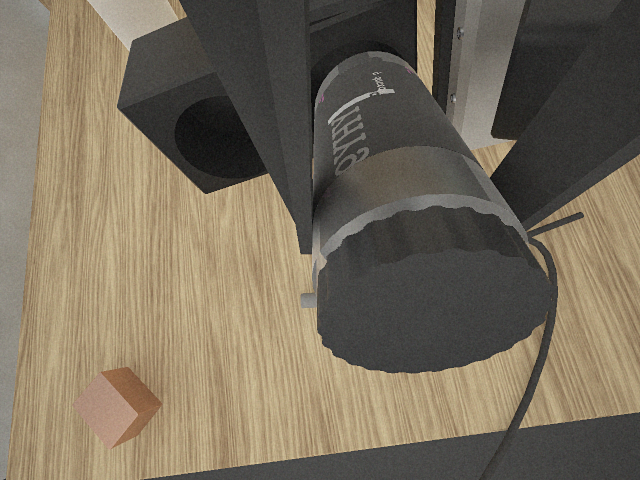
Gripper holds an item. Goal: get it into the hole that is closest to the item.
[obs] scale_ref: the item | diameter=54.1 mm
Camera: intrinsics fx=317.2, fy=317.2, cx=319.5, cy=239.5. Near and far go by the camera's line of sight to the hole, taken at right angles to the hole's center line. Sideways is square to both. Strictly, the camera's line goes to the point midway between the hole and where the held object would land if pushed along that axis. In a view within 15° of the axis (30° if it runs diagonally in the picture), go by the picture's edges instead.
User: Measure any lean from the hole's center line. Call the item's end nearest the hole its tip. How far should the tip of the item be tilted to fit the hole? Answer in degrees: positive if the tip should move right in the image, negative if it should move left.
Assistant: -2°
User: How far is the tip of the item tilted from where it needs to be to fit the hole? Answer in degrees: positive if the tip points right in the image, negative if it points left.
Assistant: +2°
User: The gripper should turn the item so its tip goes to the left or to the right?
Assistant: So the tip goes to the left.
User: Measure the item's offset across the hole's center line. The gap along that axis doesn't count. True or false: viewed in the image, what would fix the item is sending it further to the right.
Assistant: False
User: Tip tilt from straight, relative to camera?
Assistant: 18° away from the camera.
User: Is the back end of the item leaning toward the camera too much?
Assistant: Yes
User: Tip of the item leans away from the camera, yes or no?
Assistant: Yes
